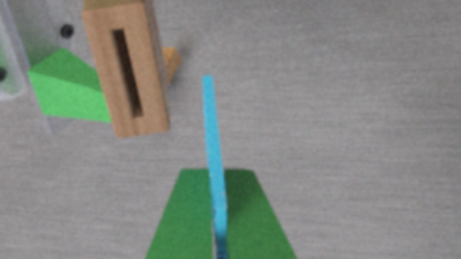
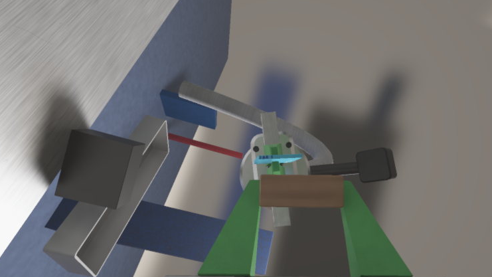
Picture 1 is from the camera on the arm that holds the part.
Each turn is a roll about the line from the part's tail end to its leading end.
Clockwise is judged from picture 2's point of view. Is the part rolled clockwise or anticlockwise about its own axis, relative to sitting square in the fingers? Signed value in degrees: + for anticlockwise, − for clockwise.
-4

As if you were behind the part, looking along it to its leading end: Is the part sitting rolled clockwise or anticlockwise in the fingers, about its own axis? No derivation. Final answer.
Anticlockwise

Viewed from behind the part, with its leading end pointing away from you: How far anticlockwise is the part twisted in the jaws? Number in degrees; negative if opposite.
4

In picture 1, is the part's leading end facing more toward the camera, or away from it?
Away
